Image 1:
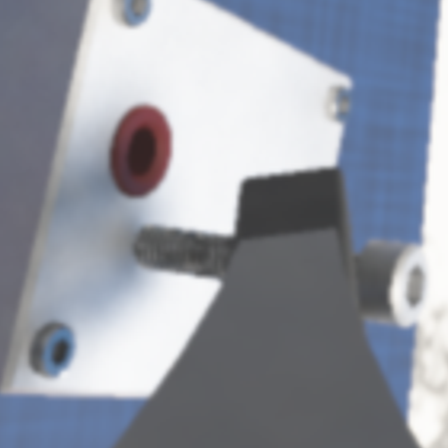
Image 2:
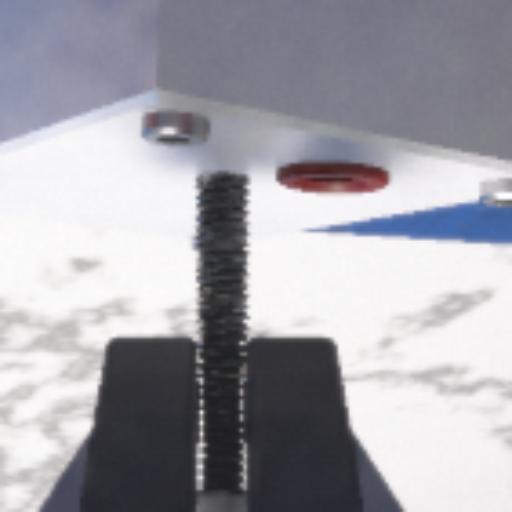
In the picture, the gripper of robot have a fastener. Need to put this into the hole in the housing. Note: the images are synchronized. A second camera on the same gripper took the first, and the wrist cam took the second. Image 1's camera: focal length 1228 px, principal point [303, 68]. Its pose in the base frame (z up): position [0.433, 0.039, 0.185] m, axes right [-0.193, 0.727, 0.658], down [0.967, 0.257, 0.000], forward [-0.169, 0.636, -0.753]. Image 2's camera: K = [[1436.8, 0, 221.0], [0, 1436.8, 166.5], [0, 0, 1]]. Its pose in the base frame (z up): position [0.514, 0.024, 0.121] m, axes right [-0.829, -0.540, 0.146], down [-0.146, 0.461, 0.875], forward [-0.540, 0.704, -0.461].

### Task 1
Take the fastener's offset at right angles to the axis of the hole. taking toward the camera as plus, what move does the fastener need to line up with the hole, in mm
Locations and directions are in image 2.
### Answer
-3.8 mm
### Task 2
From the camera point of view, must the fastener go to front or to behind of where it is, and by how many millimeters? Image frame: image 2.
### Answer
To behind, 3.8 mm
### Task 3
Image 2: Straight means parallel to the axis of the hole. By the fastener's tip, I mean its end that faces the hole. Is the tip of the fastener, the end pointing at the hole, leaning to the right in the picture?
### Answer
No
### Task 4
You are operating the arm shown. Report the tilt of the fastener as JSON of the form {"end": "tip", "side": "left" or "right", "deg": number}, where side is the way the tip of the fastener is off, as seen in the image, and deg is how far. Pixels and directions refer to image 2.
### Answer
{"end": "tip", "side": "left", "deg": 3}
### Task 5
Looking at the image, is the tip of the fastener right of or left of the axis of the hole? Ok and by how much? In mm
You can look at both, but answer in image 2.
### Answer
left, 11.7 mm
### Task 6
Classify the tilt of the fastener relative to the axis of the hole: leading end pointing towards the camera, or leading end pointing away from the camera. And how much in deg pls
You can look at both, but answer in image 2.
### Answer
0°
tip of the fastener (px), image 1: [146, 246]
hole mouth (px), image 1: [147, 151]
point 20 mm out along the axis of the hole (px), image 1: [280, 171]
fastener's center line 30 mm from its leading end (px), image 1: [350, 276]
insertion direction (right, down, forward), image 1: [-0.86, -0.09, 0.49]
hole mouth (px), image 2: [332, 184]
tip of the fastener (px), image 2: [222, 176]
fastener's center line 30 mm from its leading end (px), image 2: [222, 467]
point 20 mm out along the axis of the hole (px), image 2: [326, 372]
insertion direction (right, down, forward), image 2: [0.04, -0.98, 0.20]
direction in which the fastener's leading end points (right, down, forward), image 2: [0.00, -0.98, 0.19]
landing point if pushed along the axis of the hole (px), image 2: [222, 173]
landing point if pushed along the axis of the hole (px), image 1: [144, 245]
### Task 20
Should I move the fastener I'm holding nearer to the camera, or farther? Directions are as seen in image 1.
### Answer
I should move it nearer.
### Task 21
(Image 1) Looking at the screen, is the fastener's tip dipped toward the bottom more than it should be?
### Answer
Yes
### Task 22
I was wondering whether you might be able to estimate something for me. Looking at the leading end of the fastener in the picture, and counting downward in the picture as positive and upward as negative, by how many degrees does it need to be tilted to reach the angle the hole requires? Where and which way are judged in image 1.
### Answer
-2°
